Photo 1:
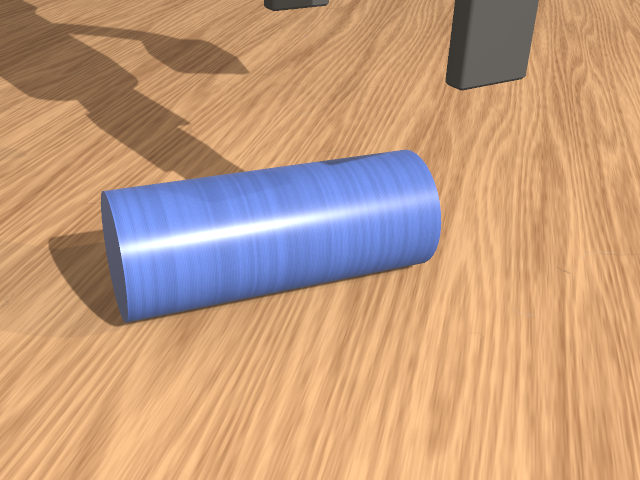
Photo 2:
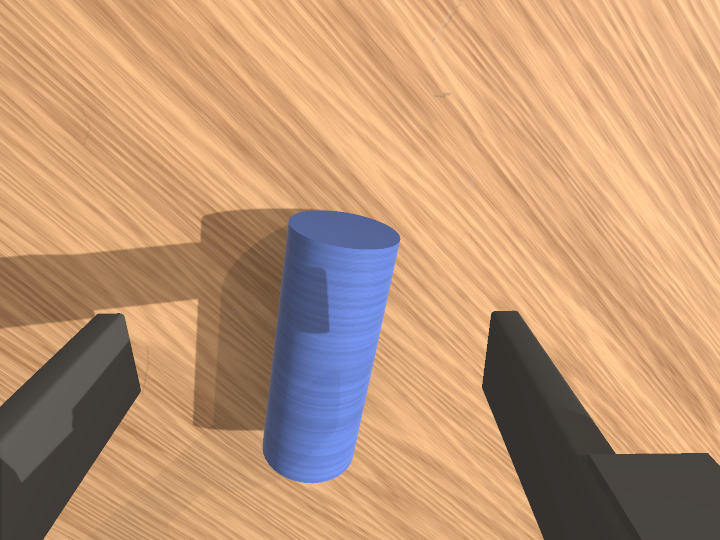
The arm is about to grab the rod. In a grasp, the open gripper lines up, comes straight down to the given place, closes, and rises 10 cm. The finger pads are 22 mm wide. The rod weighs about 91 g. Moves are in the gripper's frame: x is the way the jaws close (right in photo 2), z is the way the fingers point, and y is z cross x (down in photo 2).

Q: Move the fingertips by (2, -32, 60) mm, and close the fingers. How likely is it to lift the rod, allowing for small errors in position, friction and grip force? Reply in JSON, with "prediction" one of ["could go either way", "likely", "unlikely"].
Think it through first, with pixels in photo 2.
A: Open fingertips: (202, 166) and (454, 166)
Their height above the table: 12 mm
Way in: clear.
Between the pads: nothing. They close 5 mm to the side of it.
Answer: {"prediction": "unlikely"}

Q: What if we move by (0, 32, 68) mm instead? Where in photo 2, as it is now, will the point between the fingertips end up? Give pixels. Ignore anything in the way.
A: (328, 326)

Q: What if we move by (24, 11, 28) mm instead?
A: (400, 331)
